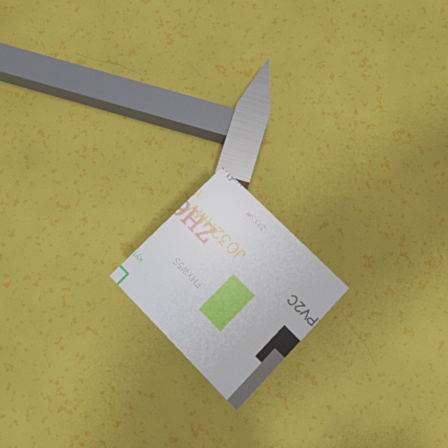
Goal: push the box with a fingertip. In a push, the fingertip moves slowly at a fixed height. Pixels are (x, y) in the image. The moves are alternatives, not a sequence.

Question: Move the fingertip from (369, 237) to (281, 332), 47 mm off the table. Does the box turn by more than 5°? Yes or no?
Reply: Yes

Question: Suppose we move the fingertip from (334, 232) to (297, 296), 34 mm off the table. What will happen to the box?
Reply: It slides, and turns clockwise by about 35° (seen from above).
